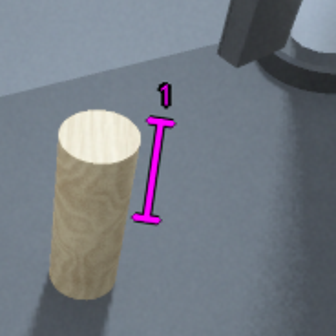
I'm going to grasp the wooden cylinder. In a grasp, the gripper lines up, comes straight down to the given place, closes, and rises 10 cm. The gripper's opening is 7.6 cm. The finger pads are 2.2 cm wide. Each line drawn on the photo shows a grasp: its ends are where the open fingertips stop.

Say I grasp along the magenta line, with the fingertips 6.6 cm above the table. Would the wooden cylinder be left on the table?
Yes
